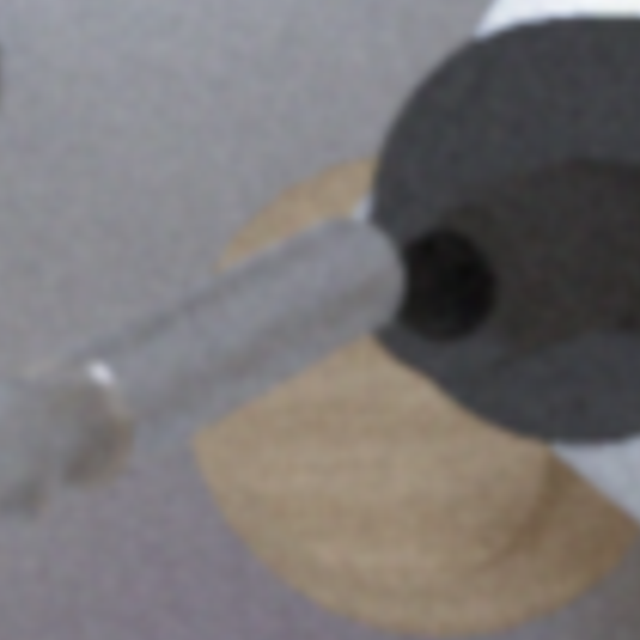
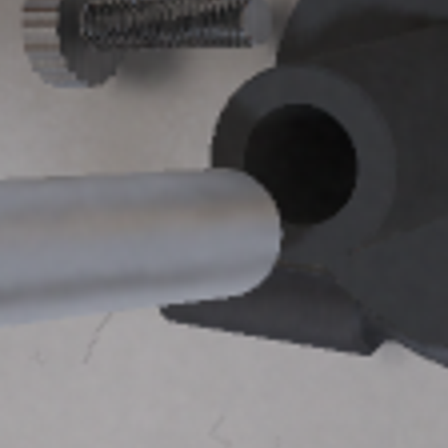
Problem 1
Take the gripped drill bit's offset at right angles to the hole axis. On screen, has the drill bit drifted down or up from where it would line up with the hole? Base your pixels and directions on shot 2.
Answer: Down
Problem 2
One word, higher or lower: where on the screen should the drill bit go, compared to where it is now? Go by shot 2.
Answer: higher
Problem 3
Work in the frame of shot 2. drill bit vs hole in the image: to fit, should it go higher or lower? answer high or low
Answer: high
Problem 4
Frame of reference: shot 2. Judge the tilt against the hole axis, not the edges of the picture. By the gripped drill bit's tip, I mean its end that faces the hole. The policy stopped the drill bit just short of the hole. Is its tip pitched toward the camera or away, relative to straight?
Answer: Its tip is pitched away from the camera.
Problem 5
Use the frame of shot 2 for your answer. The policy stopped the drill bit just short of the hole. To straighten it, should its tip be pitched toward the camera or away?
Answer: Its tip should be pitched toward the camera.
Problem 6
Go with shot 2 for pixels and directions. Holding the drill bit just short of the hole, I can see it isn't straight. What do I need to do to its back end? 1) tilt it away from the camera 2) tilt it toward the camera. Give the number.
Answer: 1
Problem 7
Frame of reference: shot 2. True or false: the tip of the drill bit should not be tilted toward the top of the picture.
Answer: False
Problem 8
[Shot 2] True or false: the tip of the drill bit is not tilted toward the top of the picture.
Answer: True
